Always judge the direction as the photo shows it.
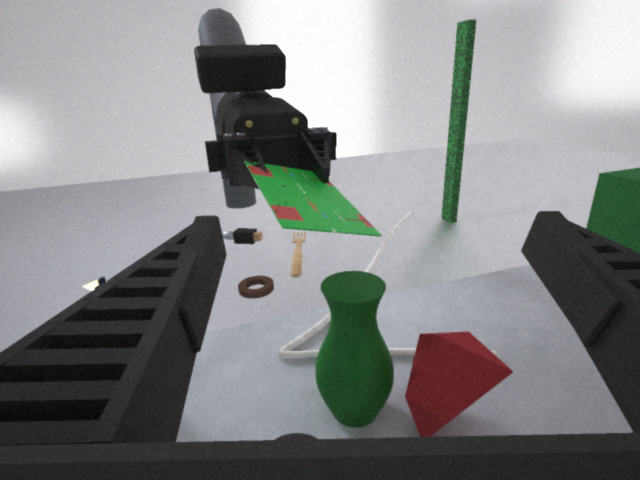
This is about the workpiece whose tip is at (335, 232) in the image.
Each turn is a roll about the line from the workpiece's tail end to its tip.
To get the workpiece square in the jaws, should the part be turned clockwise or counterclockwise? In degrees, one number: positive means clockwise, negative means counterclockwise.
-16

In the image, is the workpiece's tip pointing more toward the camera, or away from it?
toward
